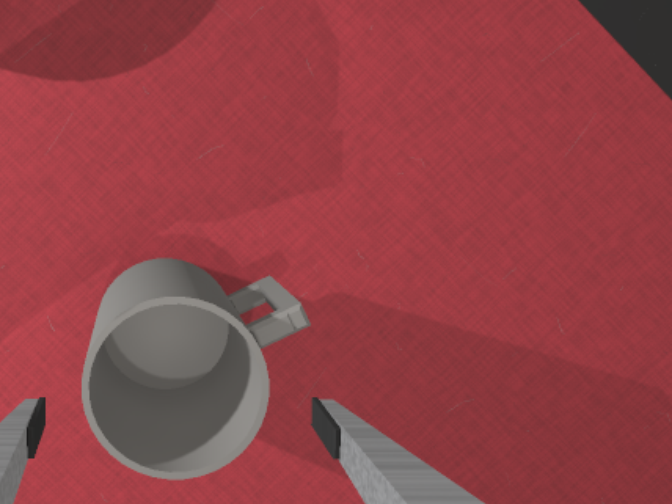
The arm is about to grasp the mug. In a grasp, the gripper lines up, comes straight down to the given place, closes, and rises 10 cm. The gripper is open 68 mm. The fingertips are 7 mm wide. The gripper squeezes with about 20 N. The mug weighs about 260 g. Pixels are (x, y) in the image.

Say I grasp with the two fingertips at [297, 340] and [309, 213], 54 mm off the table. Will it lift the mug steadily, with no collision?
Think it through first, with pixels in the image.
Way in: clear.
The fingers overlap it by 27 mm from their tips.
They only catch its edge, so the first finger pushes it aside.
Answer: No
